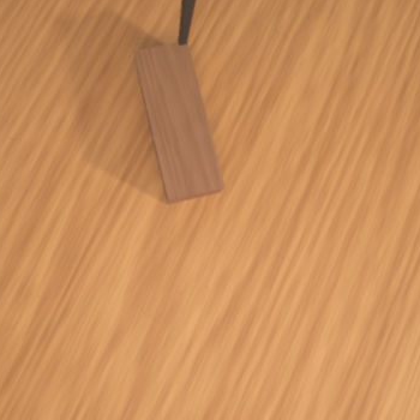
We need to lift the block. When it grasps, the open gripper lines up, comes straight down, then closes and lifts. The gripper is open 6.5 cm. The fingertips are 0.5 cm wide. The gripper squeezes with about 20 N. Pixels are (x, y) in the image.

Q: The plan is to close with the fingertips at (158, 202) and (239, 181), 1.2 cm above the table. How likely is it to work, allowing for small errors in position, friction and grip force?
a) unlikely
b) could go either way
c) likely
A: c
